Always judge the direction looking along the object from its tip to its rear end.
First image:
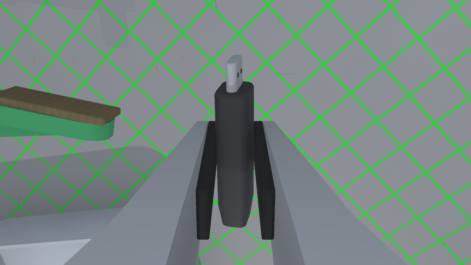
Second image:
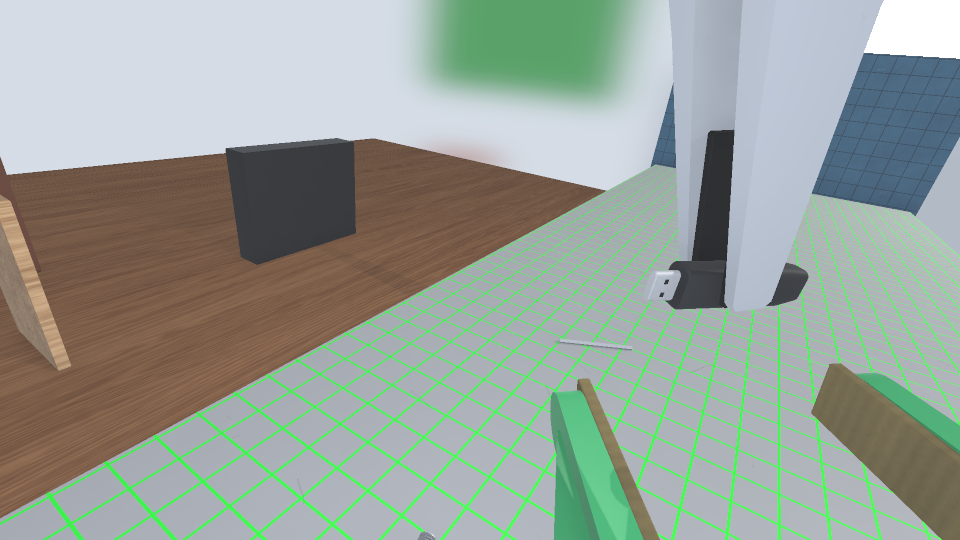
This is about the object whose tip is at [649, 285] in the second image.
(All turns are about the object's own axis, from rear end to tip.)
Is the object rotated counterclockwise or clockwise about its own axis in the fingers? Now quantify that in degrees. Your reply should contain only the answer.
Clockwise, 12.6 degrees
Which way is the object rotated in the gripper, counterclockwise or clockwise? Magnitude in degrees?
Clockwise, 12.6 degrees
